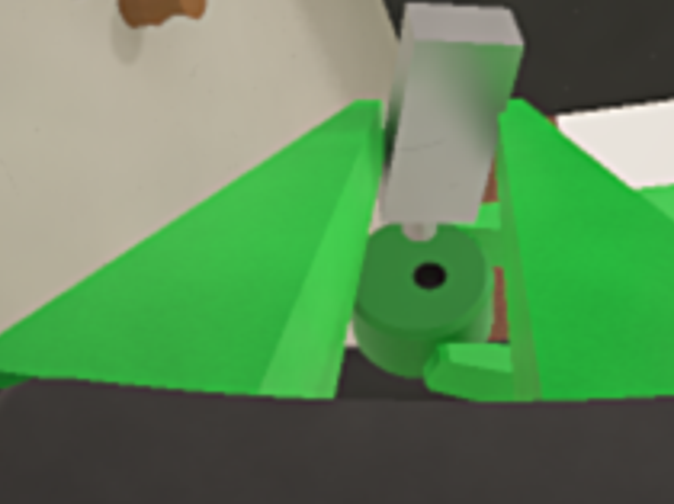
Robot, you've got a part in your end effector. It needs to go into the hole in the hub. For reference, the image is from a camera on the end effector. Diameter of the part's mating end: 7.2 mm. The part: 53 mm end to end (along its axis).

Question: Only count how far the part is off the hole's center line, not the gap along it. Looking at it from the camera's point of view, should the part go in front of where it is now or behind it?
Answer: behind
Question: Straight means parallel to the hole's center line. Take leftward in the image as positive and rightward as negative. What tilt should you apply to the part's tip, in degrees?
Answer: -11°
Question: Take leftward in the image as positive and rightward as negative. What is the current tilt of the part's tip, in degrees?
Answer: 11°
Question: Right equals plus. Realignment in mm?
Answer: 2.0 mm
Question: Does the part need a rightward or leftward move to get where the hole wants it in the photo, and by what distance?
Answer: Rightward, 2.0 mm
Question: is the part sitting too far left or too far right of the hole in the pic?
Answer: too far left
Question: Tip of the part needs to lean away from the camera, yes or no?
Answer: Yes
